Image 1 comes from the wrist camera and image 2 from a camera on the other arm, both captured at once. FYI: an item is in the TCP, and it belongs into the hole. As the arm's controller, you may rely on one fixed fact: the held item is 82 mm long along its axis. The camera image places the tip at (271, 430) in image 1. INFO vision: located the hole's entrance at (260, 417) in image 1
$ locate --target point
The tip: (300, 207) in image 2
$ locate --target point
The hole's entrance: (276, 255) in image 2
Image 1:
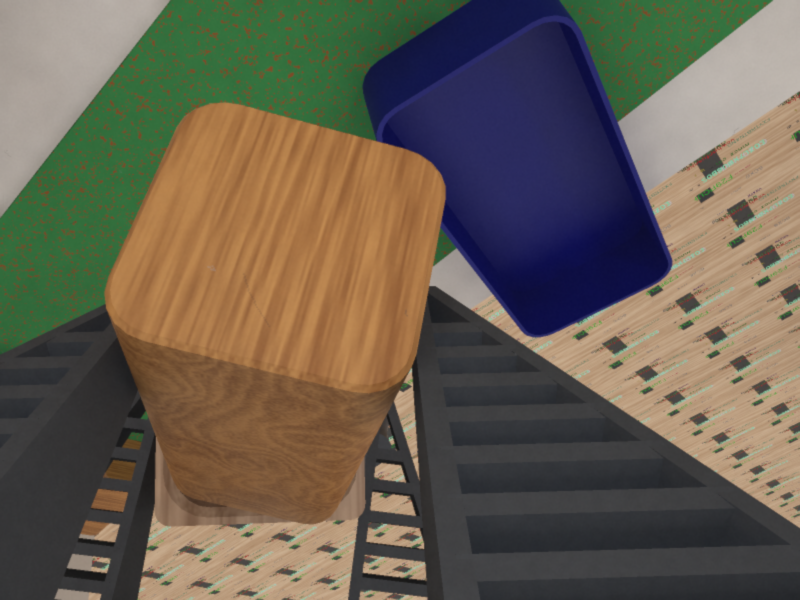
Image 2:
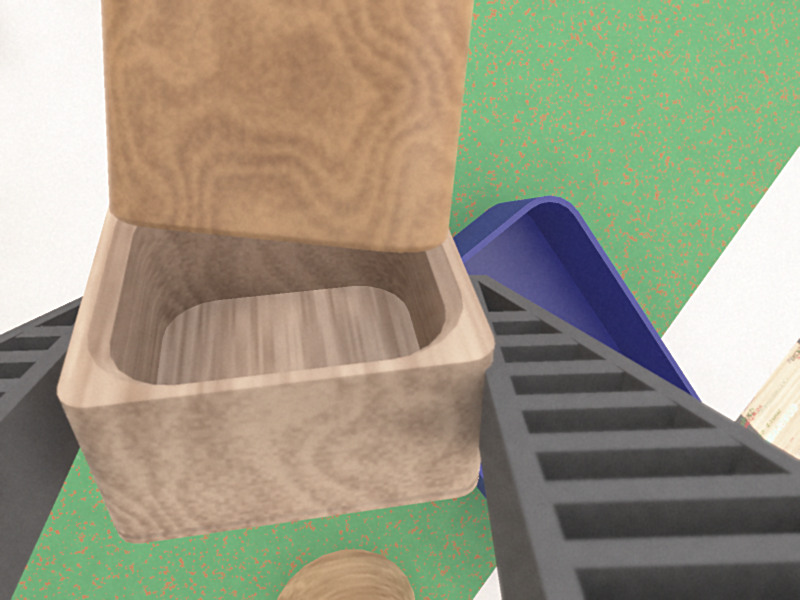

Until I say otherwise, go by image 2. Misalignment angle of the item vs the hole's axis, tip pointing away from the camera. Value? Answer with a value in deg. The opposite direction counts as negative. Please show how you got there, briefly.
If it were straight, the item would be seen about 59° from end-on
It's seen about 79° from end-on
Its tail end leans 79 - 59 = 20° away from the camera, so its tip points toward the camera
Final answer: -20
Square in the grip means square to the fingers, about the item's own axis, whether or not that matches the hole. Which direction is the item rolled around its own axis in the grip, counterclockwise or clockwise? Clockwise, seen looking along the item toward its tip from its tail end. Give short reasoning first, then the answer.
Across its tip, its midline runs from (162, 194) to (440, 221)
Square in the fingers, that would run from (153, 199) to (437, 215)
So it's rolled about 12° clockwise
Final answer: clockwise
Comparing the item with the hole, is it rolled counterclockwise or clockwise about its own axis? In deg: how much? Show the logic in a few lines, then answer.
Across its tip, its midline runs from (162, 194) to (440, 221)
Matched to the hole, that would run from (152, 200) to (436, 214)
So it's rolled about 15° clockwise
Final answer: clockwise, 15°
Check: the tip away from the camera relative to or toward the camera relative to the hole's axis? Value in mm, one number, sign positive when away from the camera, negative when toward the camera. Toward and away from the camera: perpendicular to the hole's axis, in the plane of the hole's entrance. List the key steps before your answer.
Tip at (300, 207), hole at (276, 255)
Gap along the axis ≈ 8.8 mm
Pushed straight in, it lands at (306, 264)
Its miss has a component of 12.4 px toward the camera
Scale that way ≈ 4.32 px/mm
Offset = 12.4 / 4.32 = 2.9 mm
Final answer: -2.9
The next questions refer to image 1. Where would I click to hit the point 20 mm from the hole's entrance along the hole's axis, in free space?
(247, 419)
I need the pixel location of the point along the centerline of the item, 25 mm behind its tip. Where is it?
(275, 391)
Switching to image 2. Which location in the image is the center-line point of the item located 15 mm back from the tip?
(305, 82)
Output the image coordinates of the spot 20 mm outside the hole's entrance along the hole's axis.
(258, 116)
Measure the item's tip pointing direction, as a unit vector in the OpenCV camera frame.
[-0.08, 0.95, 0.31]
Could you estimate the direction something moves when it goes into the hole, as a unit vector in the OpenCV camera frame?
[0.00, 0.78, 0.63]
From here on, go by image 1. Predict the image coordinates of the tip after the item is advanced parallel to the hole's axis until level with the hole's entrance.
(276, 428)
